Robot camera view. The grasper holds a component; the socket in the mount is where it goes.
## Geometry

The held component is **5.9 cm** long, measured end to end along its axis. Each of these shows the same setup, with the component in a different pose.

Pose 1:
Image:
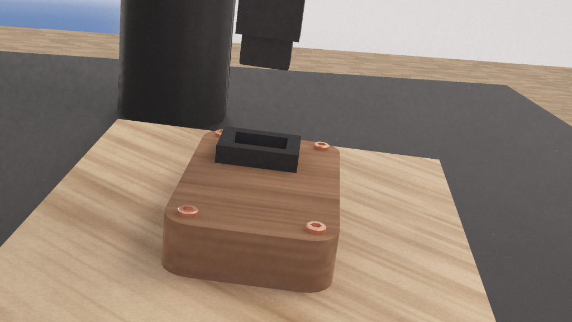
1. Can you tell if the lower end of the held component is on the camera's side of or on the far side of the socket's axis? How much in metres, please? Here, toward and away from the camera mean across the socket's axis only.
Camera's side, 0.0016 m
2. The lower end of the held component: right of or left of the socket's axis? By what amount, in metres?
Left, 0.0009 m
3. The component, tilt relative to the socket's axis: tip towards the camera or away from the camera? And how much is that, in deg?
Away, 1°
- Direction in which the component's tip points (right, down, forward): [-0.12, 0.93, 0.35]

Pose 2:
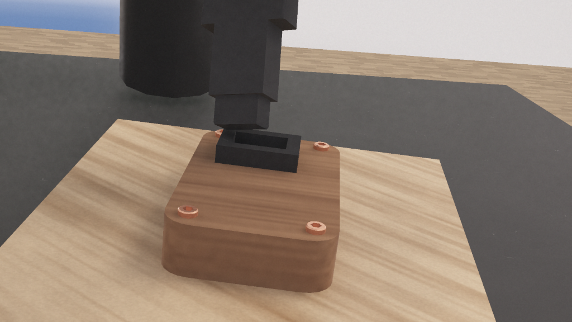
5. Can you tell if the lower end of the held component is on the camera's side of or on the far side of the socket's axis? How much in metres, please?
Far side, 0.0002 m
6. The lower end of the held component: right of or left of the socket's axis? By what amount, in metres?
Left, 0.0056 m
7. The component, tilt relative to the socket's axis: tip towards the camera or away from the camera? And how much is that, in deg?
Towards, 29°
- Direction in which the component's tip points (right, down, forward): [-0.07, 0.99, -0.15]

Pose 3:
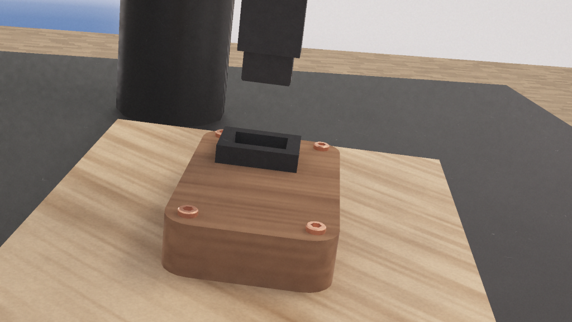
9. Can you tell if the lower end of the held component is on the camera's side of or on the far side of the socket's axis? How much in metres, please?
0.0000 m
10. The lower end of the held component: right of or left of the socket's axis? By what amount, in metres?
0.0000 m
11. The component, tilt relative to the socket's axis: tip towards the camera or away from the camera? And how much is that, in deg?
0°
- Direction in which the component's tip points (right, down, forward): [-0.11, 0.93, 0.34]

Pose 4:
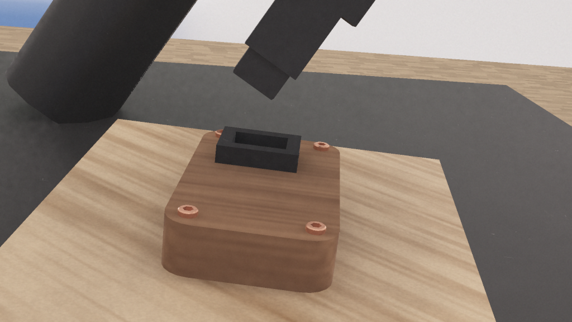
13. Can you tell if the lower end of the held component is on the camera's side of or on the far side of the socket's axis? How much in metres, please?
0.0000 m
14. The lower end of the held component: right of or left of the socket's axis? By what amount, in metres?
Left, 0.0037 m
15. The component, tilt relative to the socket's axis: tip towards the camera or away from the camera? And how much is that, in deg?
Towards, 9°
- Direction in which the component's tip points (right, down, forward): [-0.59, 0.80, 0.14]

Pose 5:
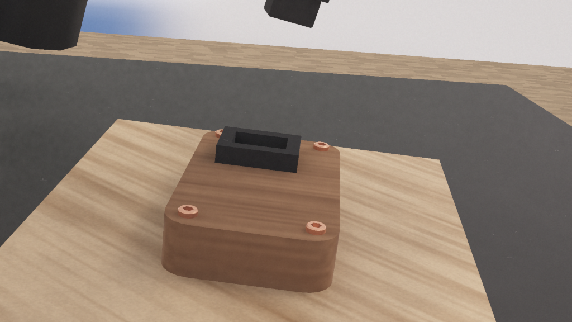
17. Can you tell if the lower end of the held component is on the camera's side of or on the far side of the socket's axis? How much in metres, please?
Far side, 0.0139 m
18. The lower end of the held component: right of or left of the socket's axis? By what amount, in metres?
Right, 0.0038 m
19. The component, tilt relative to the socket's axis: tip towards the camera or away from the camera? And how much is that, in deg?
Away, 1°
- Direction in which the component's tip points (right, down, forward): [-0.31, 0.88, 0.35]

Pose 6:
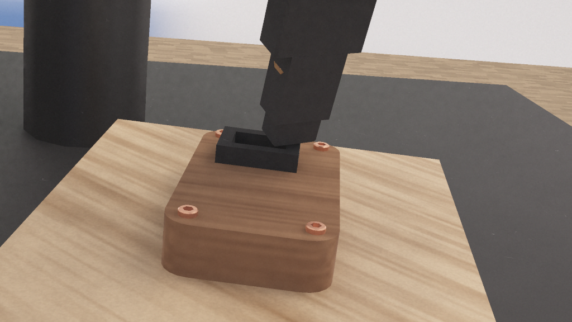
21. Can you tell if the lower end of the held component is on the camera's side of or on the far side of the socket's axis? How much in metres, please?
Far side, 0.0003 m
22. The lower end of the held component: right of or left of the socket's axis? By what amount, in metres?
Right, 0.0074 m
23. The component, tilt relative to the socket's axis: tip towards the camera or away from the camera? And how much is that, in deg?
Away, 16°
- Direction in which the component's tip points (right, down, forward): [-0.20, 0.79, 0.58]

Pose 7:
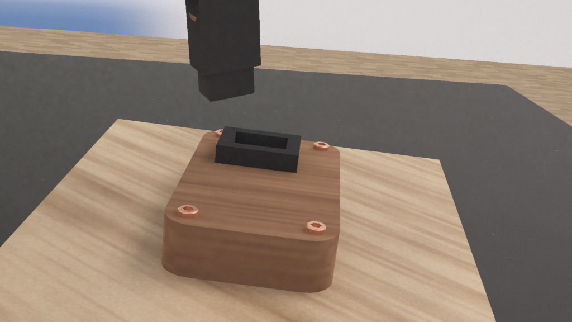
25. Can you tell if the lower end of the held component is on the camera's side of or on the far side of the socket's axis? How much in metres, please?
Far side, 0.0015 m
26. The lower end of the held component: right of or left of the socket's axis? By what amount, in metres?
Left, 0.0102 m
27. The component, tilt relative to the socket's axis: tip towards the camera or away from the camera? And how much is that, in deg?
Away, 6°
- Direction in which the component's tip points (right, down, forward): [0.01, 0.89, 0.45]

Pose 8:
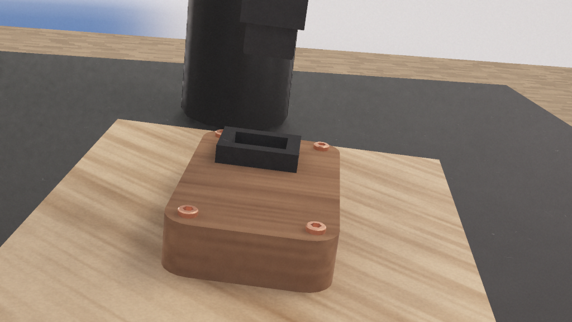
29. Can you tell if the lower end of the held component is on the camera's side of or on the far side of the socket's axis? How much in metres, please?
Camera's side, 0.0033 m
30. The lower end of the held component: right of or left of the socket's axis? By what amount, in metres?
Left, 0.0003 m
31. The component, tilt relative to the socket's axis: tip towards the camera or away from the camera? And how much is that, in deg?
Towards, 2°
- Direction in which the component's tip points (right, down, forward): [-0.13, 0.94, 0.31]
